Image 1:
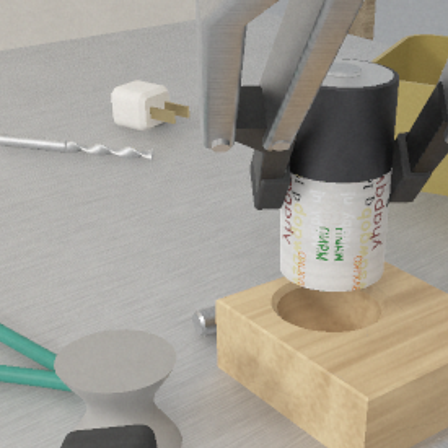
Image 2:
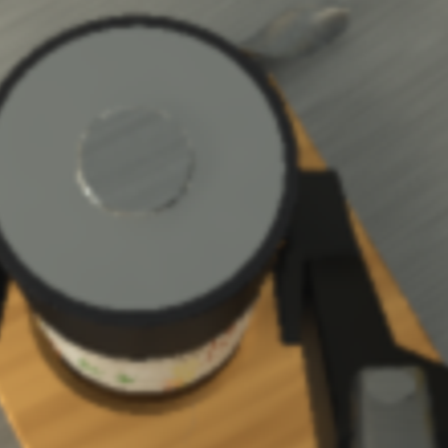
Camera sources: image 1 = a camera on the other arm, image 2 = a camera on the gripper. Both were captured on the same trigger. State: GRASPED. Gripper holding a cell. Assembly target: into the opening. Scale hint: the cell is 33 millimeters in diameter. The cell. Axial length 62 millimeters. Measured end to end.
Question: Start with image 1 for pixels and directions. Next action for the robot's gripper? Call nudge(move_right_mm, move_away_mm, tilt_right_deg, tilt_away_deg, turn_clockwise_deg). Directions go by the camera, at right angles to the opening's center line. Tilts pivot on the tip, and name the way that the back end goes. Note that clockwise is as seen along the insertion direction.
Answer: nudge(-0.2, 0.0, 0, 0, 0)
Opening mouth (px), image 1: [329, 302]
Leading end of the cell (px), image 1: [331, 268]
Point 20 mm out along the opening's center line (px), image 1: [332, 246]
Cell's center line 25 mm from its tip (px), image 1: [335, 194]
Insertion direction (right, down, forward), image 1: [-0.04, 0.83, 0.56]
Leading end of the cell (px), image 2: [145, 283]
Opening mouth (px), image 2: [145, 298]
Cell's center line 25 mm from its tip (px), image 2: [142, 245]
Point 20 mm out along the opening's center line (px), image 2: [143, 272]
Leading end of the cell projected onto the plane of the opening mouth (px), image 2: [146, 298]
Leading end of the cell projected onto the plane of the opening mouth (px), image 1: [330, 302]
